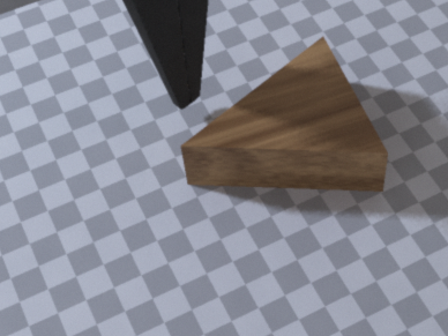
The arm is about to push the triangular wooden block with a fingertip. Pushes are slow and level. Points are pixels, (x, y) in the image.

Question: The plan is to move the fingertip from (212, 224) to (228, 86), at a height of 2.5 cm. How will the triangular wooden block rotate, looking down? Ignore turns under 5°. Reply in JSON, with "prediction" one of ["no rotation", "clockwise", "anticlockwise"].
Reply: {"prediction": "clockwise"}
